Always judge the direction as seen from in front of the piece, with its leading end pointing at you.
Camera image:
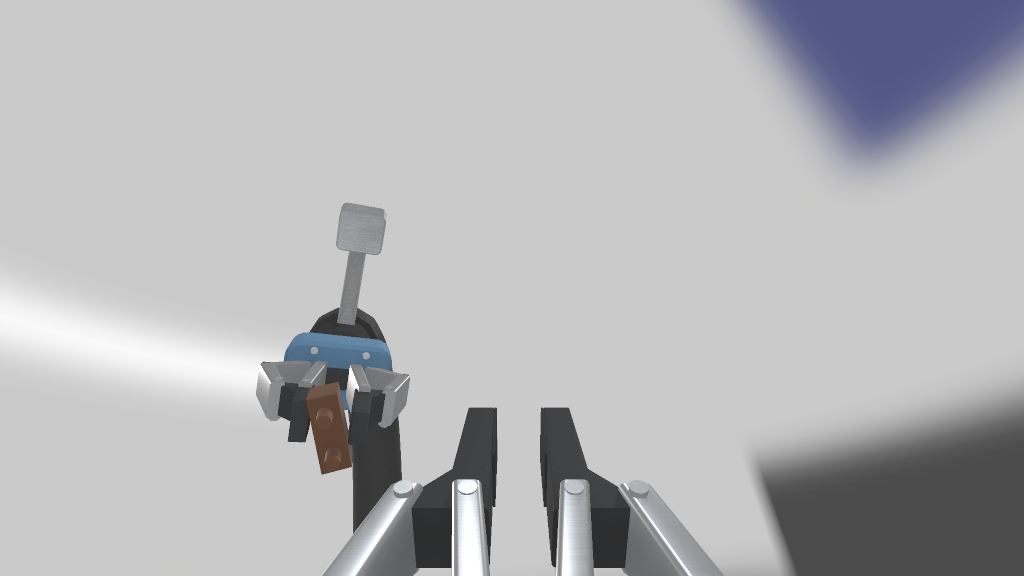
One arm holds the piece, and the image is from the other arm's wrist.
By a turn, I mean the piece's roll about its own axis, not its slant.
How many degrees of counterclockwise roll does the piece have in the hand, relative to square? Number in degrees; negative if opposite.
18
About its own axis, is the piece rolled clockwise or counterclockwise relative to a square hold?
Counterclockwise
